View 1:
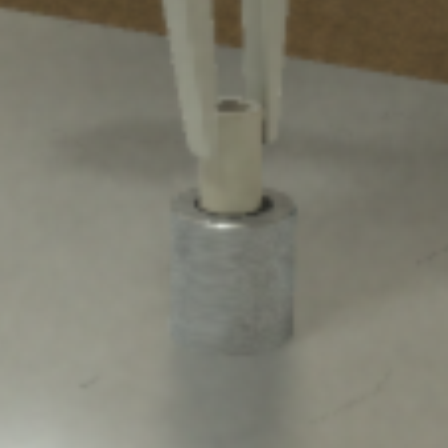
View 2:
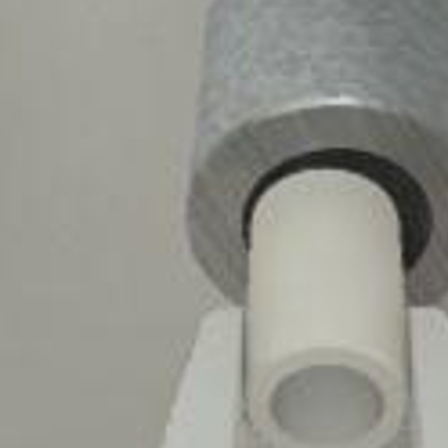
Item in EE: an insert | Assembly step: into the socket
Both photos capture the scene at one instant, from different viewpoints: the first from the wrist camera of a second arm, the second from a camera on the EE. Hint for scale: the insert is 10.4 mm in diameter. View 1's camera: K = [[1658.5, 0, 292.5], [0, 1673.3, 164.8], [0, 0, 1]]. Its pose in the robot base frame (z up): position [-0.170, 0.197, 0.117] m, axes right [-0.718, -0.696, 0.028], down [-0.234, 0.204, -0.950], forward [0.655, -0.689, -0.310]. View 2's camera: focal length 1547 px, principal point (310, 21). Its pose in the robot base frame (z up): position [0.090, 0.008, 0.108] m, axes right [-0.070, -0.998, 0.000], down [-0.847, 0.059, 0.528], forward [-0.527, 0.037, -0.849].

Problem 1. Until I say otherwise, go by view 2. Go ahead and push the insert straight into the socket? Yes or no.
Yes. It's lined up and straight, so guide it straight in.

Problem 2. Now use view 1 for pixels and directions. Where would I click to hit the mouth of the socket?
(233, 203)

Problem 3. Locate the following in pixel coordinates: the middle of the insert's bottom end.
(229, 203)

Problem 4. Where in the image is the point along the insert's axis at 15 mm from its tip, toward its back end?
(231, 118)

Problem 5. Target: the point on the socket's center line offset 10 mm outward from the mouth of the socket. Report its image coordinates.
(234, 146)

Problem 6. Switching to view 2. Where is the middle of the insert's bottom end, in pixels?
(325, 227)

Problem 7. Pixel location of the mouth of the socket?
(337, 225)

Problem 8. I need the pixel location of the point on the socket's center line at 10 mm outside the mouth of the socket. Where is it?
(339, 323)

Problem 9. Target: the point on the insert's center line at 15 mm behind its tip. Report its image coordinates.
(326, 382)

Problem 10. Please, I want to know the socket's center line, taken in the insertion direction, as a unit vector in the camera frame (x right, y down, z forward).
[0.00, -0.53, 0.85]

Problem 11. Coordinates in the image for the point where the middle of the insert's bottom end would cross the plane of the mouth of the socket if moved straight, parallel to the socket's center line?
(325, 226)

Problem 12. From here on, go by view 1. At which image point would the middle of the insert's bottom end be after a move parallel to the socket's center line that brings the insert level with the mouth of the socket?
(229, 204)
